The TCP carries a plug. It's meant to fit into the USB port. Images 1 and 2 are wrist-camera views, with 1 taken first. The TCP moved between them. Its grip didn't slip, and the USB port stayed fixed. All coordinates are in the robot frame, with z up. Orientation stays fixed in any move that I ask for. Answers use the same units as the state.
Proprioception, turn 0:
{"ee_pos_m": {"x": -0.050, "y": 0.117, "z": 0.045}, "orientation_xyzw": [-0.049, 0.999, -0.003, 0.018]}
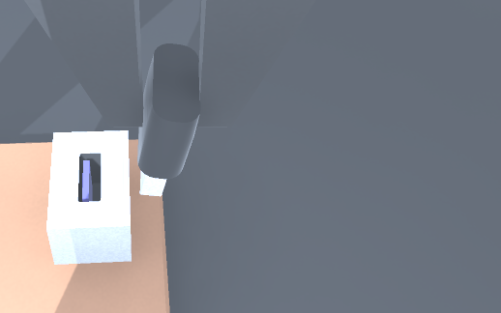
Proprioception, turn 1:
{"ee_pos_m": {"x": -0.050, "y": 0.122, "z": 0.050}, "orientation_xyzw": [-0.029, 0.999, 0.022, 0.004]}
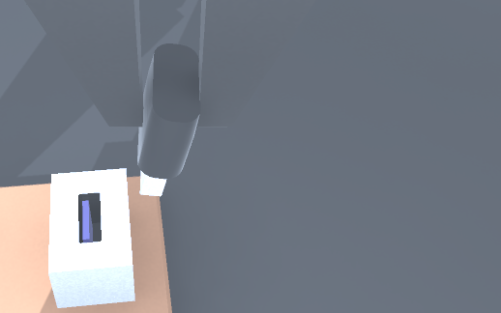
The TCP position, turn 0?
{"x": -0.050, "y": 0.117, "z": 0.045}

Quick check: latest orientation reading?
[-0.029, 0.999, 0.022, 0.004]

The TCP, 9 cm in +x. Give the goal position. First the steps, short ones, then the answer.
Now at {"x": -0.050, "y": 0.122, "z": 0.050}
Move by {"x": 0.090, "y": 0.000, "z": 0.000}
x: -0.050 + 0.090 = 0.040
y: 0.122 + 0.000 = 0.122
z: 0.050 + 0.000 = 0.050
=> {"x": 0.040, "y": 0.122, "z": 0.050}
